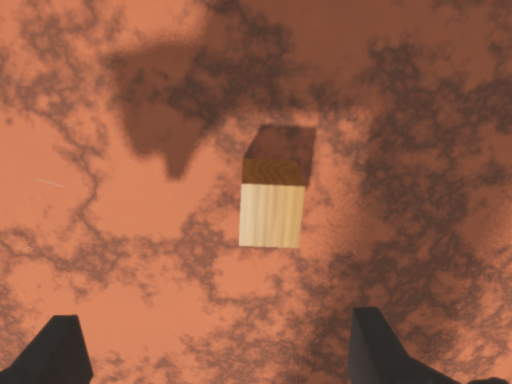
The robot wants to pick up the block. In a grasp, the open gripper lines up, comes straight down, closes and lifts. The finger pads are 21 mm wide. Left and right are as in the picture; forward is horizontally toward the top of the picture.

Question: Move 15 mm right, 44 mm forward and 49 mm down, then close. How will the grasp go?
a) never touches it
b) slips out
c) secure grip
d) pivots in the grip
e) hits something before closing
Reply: a

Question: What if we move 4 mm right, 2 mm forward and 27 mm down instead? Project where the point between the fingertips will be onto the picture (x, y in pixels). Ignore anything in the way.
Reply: (238, 273)

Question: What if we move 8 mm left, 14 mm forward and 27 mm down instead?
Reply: (197, 243)

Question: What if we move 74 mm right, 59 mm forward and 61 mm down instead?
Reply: (436, 79)

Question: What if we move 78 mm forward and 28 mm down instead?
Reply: (214, 17)
